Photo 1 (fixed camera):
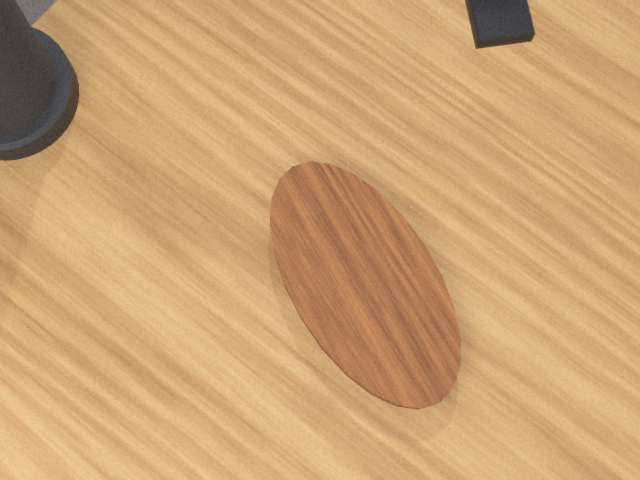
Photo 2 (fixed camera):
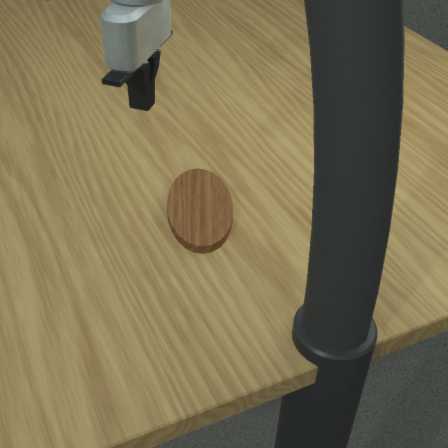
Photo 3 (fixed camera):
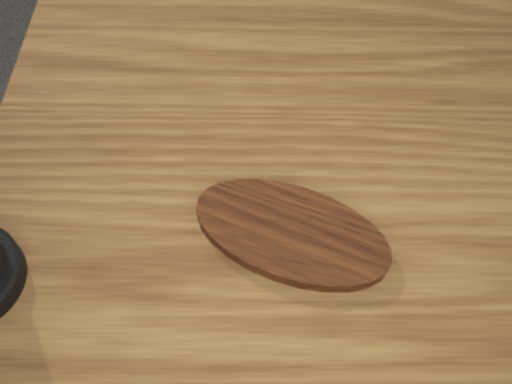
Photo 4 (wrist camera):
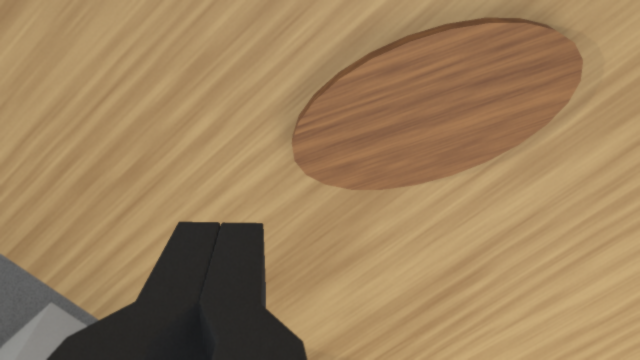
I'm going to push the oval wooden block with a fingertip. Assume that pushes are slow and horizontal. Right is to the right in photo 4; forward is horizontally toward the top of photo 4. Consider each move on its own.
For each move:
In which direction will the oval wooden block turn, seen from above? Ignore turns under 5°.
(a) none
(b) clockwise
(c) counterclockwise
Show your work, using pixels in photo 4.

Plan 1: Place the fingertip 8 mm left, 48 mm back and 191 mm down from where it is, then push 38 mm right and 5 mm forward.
Center of mass: [429, 109]
Path: [266, 126] to [331, 118]
Looking along the push, its line passes 1 mm left of the center of mass.
That leaves almost no lever to turn it.
Answer: a

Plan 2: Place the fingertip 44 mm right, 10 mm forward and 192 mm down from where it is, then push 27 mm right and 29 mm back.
Center of mass: [429, 109]
Path: [358, 26] to [403, 78]
The line of the push goes through the center of mass.
That leaves almost no lever to turn it.
Answer: a

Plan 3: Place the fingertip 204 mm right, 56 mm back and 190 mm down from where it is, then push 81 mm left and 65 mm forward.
Center of mass: [429, 109]
Path: [621, 139] to [503, 29]
Looking along the push, its line passes 58 mm right of the center of mass.
Pushing on the right turns it counterclockwise.
Answer: c

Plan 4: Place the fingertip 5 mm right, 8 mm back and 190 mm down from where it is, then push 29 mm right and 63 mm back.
Center of mass: [429, 109]
Path: [286, 61] to [337, 162]
Looking along the push, its line passes 63 mm right of the center of mass.
Pushing on the right turns it counterclockwise.
Answer: c

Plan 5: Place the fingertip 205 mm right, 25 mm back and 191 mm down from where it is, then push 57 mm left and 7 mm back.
Center of mass: [429, 109]
Path: [637, 88] to [535, 100]
Looking along the push, its line passes 2 mm left of the center of mass.
That leaves almost no lever to turn it.
Answer: a

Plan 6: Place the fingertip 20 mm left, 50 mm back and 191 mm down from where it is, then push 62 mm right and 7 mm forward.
Center of mass: [429, 109]
Path: [247, 130] to [351, 119]
Looking along the push, its line passes 2 mm right of the center of mass.
That leaves almost no lever to turn it.
Answer: a
